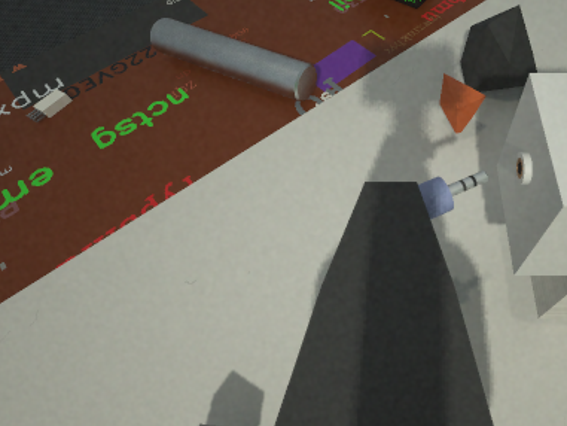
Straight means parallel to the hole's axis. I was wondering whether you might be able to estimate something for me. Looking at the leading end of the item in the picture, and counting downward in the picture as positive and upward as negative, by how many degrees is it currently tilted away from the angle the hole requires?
-21°
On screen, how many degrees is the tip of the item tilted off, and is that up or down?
21°, up
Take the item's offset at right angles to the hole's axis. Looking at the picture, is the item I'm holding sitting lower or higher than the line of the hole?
lower
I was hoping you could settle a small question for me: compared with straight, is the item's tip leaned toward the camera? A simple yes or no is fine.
No
